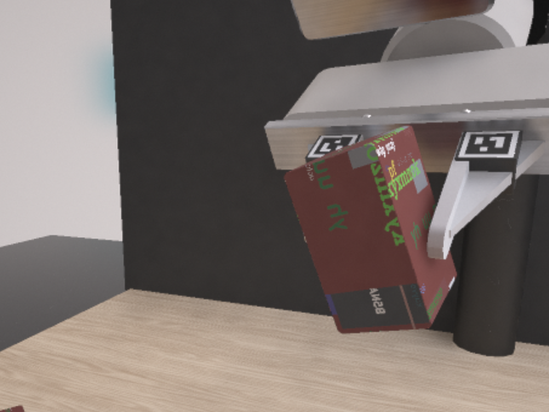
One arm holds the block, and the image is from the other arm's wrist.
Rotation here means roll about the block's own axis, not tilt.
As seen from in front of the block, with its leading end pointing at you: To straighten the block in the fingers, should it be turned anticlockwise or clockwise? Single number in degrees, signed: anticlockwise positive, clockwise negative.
-18
